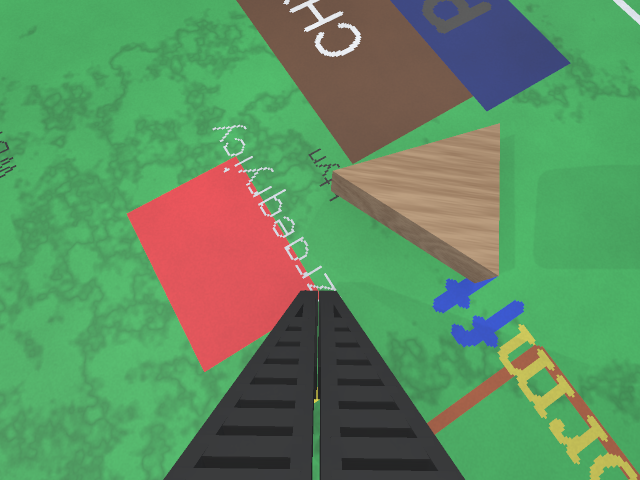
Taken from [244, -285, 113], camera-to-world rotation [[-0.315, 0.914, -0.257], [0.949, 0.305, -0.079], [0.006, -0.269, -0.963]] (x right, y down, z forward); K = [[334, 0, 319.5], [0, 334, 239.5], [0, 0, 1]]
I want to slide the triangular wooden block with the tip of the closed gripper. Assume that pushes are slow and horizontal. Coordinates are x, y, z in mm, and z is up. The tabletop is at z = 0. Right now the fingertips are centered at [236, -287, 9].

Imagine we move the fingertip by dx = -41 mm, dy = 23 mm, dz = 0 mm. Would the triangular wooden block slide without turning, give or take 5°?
Yes.

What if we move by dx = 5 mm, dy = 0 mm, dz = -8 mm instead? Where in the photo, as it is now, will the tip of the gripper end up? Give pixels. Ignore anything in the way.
[313, 323]

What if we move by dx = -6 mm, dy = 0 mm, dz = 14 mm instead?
[325, 279]
